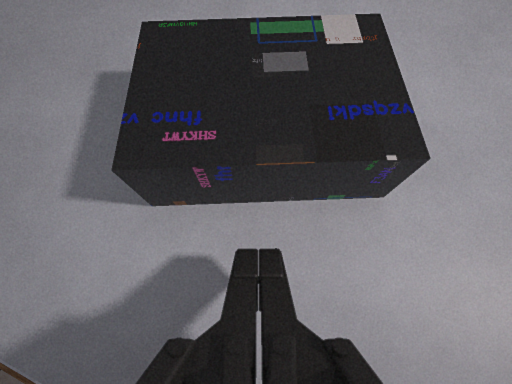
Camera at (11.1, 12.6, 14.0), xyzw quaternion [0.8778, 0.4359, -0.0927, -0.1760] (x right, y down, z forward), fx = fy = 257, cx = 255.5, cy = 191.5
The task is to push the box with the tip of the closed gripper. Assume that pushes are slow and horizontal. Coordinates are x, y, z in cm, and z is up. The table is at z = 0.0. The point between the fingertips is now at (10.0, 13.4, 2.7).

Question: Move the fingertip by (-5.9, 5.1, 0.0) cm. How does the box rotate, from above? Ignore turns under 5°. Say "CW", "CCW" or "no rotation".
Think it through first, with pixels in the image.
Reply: The push goes from (258, 265) to (266, 117).
In the image, it goes mostly up.
The center of mass is at (264, 110). Projected to the push's height, it's at (264, 105).
The push's line passes through the center of mass.
Pushing up, through the center of mass, slides it with almost no turn.
Answer: no rotation
